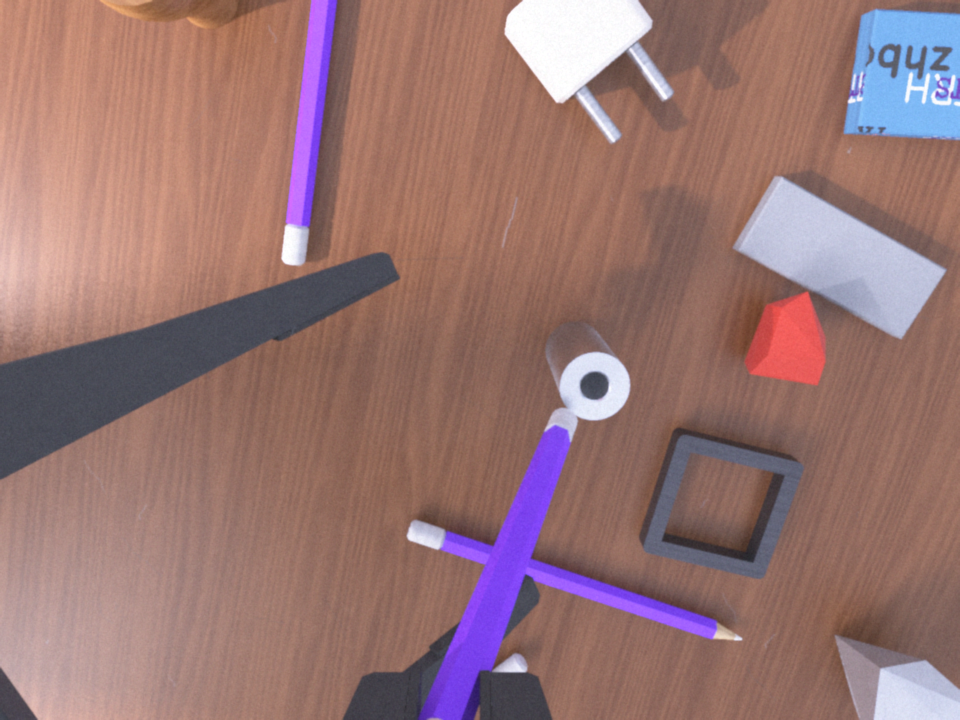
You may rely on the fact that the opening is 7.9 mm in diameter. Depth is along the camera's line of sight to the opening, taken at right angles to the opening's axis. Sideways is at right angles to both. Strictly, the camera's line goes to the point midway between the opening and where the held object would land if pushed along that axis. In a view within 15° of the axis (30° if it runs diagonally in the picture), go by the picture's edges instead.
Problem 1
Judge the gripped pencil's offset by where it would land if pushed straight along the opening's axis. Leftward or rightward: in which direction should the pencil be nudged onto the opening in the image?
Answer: Rightward
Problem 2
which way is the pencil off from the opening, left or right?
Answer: left
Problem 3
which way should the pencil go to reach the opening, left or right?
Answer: right
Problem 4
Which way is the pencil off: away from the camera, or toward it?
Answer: away
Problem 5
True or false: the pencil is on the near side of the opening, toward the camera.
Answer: False
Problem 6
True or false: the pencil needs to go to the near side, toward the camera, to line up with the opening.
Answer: True
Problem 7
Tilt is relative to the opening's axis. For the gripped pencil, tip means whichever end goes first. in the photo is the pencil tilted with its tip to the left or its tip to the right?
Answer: right
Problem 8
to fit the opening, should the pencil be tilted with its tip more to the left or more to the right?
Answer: left
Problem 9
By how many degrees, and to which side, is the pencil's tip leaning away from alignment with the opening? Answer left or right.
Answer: 15.2 degrees, right
